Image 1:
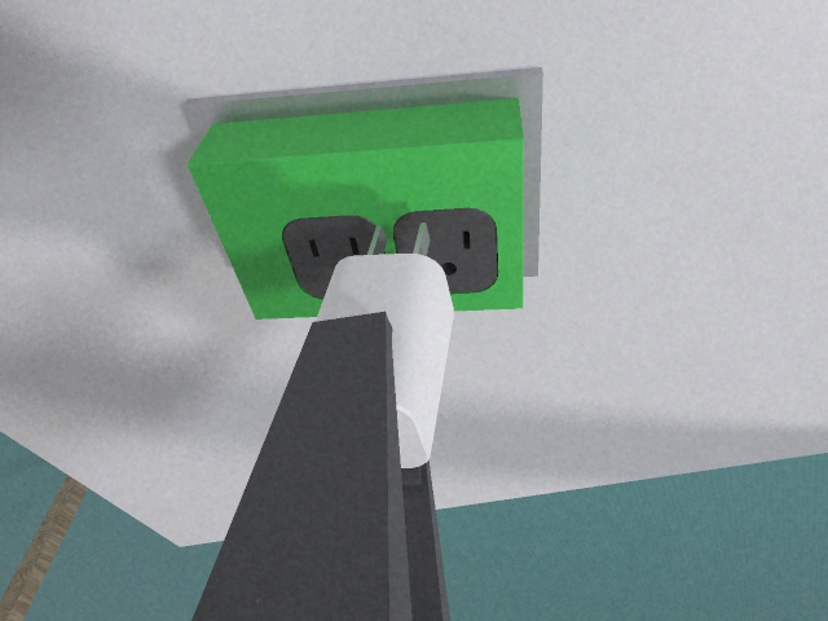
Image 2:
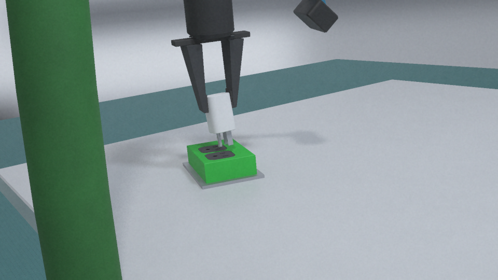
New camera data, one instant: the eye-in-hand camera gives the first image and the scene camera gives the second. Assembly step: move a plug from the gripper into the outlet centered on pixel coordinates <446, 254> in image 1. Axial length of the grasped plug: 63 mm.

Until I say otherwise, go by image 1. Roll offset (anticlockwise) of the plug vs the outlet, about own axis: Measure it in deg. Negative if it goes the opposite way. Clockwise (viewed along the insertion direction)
5

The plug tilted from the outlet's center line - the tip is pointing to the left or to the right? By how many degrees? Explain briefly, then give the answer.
Tip at (407, 245)
20 mm back along its center line: (394, 296)
If it were straight, that would be at (401, 292)
The difference has a component of 7.2 px to the left
At about 3.78 px/mm, that's 7.2 / 3.78 = 1.9 mm
Its rear end leans asin(1.9 / 20) = 5° that way, so its tip points to the right
Final answer: Right, 5°

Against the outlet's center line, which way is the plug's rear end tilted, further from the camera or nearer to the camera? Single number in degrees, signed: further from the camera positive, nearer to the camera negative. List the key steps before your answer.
If it were straight, the plug would be seen about 39° from end-on
It's seen about 44° from end-on
Its rear end leans 44 - 39 = 5° further from the camera, so its tip points nearer to the camera
Final answer: 5

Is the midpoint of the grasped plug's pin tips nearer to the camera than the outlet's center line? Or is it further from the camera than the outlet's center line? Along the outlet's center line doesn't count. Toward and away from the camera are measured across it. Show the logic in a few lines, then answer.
Image 1: tip at (407, 245), outlet at (446, 254)
Image 2: tip at (225, 145), outlet at (219, 155)
Let g be the gap along the axis, d the offset away from image 1's camera, and s the offset to the right in image 1
s ≈ -11.8 mm
In image 1 it looks -2.1 mm out along the axis: 0.63 g + 0.77 d + 0.04 s = -2.1
In image 2 it looks 10.7 mm out along the axis: 0.96 g - 0.02 d - 0.28 s = 10.7
Solving: g = 7.5 mm, d = -8.3 mm
Final answer: Nearer
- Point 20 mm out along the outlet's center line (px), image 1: (444, 299)
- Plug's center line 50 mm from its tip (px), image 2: (217, 105)
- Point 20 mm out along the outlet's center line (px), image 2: (218, 138)
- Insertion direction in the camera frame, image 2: [0.08, 0.97, 0.25]
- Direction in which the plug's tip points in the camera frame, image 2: [0.17, 0.97, 0.16]
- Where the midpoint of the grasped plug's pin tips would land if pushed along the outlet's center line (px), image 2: (225, 151)
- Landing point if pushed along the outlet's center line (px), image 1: (409, 229)

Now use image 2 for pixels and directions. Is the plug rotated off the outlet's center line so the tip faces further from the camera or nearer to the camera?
Nearer

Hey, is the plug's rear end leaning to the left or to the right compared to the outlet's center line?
Left

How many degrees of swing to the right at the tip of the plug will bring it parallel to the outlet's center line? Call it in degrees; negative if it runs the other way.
-5
